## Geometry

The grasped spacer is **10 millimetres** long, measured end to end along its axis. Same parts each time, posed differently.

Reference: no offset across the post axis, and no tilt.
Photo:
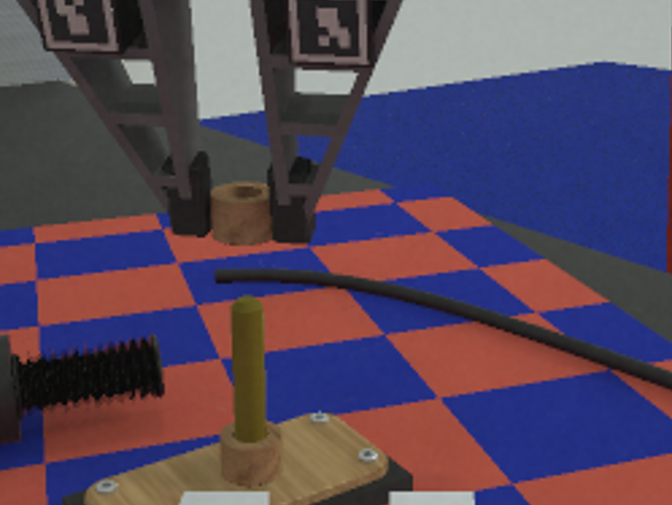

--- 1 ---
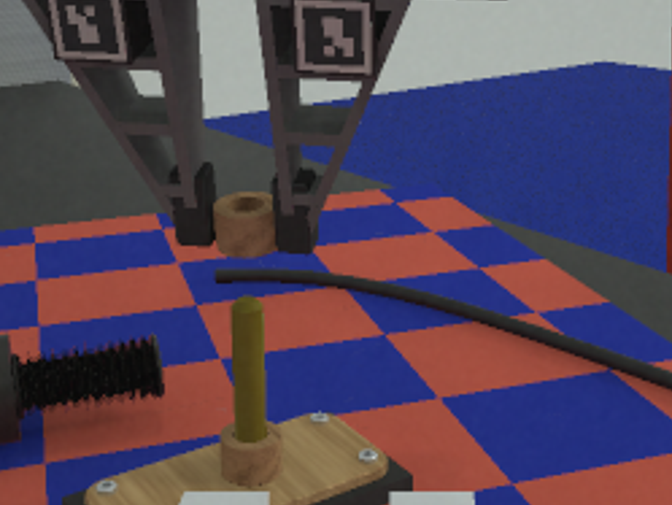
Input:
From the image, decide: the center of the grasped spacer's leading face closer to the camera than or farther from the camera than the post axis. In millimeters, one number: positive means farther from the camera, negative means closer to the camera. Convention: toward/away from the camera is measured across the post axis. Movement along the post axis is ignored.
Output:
3.4
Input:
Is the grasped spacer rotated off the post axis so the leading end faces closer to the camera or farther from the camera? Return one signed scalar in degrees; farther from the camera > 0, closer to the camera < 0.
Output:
5
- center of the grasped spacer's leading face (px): (249, 244)

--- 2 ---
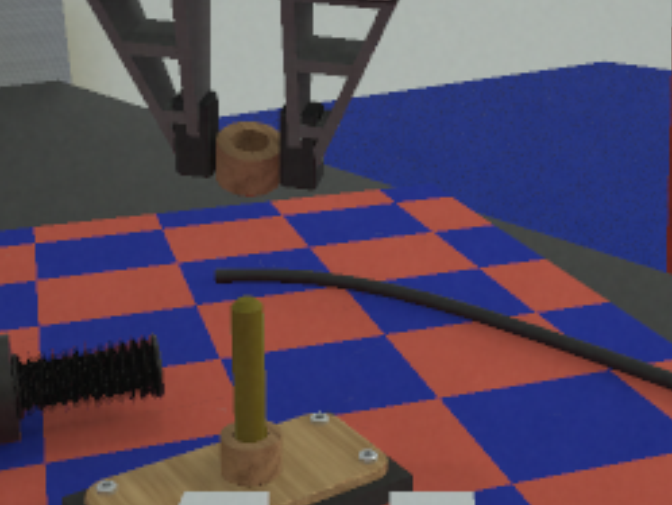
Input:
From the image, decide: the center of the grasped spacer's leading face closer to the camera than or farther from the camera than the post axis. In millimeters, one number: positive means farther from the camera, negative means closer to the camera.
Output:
4.6
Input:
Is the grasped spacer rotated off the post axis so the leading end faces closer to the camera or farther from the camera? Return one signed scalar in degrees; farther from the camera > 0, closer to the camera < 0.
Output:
20
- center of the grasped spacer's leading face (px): (248, 177)

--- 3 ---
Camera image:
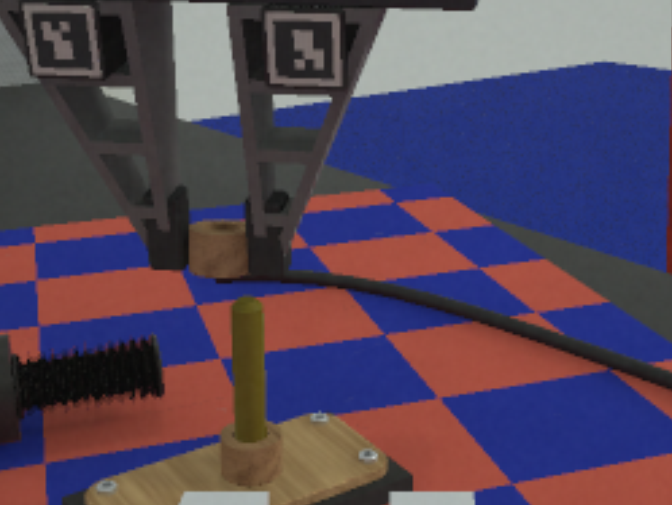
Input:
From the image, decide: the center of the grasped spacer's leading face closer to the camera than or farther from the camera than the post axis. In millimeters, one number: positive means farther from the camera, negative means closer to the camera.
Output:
1.5
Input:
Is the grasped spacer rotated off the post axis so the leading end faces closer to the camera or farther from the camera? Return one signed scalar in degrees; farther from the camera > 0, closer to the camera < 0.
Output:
-6
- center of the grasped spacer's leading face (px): (221, 269)

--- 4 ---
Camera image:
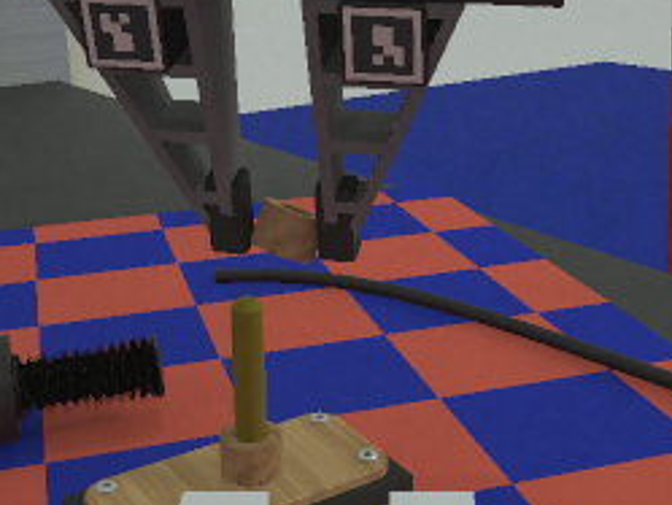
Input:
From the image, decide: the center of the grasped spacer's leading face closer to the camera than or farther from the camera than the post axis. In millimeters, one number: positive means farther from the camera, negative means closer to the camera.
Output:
-4.7
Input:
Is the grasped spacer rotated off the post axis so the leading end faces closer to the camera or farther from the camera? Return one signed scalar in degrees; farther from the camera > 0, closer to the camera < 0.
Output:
-12
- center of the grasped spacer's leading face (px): (281, 252)
